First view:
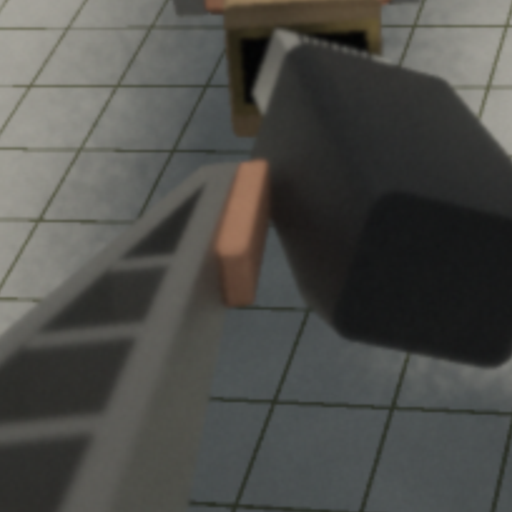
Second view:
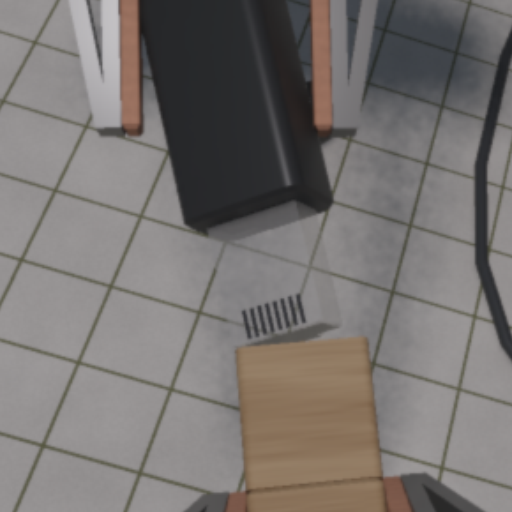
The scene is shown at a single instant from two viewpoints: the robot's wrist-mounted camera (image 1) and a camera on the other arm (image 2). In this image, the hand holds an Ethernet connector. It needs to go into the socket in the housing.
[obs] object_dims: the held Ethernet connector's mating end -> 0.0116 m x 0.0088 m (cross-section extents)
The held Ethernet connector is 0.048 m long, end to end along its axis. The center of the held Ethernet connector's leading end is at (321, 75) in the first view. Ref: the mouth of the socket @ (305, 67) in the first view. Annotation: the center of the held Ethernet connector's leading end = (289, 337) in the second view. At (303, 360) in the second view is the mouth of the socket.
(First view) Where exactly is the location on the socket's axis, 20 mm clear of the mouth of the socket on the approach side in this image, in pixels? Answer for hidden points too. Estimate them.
(315, 167)
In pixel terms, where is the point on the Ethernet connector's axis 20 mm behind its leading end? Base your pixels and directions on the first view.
(363, 145)
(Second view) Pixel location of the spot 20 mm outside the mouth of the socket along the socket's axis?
(289, 205)
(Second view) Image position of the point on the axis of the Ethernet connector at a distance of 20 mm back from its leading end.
(252, 178)
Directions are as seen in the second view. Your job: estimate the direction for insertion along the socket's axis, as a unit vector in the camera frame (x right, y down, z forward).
[0.11, 0.95, -0.29]
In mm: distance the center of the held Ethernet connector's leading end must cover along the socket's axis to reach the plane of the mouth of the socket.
2.9 mm
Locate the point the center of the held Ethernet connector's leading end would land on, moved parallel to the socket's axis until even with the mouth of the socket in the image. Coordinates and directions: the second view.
(291, 360)
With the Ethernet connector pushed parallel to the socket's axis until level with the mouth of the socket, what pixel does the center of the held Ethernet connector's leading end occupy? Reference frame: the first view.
(320, 62)
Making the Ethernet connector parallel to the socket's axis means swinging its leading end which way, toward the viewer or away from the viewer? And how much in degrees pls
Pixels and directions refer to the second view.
8.1° toward
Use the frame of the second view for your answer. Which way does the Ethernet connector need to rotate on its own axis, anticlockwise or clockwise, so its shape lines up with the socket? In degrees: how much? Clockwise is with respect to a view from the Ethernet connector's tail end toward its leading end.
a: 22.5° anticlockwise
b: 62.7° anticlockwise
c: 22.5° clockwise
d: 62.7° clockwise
a
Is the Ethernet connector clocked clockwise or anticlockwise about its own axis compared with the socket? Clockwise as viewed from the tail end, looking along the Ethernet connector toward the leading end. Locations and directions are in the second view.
clockwise
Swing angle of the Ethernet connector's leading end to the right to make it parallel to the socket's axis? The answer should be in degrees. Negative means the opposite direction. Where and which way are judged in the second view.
-7.5
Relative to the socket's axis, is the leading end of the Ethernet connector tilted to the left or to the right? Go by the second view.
right
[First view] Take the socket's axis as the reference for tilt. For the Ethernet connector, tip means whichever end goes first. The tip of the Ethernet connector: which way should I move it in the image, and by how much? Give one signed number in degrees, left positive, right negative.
-7.8°
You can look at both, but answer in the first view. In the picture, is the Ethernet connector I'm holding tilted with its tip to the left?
Yes
